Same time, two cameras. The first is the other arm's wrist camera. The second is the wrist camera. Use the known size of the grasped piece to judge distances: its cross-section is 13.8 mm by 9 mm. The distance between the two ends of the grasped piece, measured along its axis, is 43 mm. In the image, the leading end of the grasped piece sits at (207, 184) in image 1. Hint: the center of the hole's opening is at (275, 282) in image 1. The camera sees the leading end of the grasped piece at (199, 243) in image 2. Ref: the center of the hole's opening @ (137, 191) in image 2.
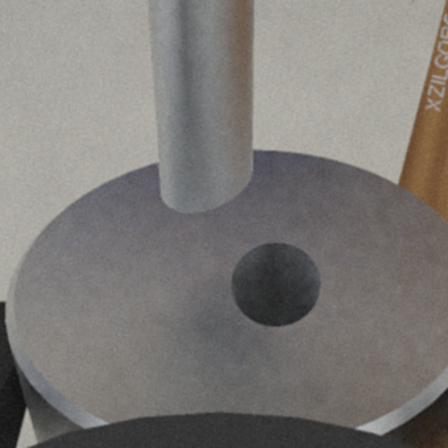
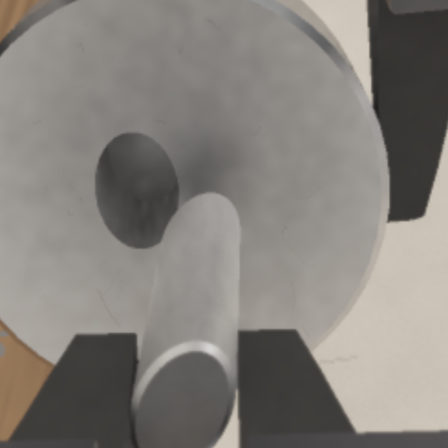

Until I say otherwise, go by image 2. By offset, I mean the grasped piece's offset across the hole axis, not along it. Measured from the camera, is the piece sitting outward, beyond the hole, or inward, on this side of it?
Outward
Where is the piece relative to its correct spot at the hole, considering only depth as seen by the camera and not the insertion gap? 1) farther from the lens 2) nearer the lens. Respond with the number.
1
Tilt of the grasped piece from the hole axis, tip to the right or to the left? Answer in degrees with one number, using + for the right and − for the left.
1
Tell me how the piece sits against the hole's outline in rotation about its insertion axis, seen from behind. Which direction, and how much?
Clockwise, 27 degrees
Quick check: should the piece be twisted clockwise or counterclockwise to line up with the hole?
counterclockwise
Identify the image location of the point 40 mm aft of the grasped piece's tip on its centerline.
(183, 396)
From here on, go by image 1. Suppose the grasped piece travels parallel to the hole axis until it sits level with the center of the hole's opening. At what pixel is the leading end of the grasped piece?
(212, 261)
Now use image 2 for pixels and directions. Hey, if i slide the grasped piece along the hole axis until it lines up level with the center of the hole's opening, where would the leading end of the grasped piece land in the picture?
(200, 215)
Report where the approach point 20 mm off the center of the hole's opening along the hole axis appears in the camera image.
(126, 241)
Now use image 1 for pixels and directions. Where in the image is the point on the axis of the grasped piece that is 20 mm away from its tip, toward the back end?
(202, 14)
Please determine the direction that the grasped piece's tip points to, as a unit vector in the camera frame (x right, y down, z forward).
[-0.03, 0.76, 0.65]
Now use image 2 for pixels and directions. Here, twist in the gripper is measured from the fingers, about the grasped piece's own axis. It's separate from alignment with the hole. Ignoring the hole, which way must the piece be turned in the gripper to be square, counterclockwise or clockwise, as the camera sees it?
It must be turned counterclockwise in the gripper.
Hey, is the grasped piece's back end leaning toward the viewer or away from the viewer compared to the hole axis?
away
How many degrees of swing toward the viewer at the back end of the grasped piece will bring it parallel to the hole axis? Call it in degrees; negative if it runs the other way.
2
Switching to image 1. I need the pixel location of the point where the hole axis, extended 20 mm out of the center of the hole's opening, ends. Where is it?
(275, 136)
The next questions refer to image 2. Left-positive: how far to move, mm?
8.4 mm
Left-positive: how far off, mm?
-8.4 mm
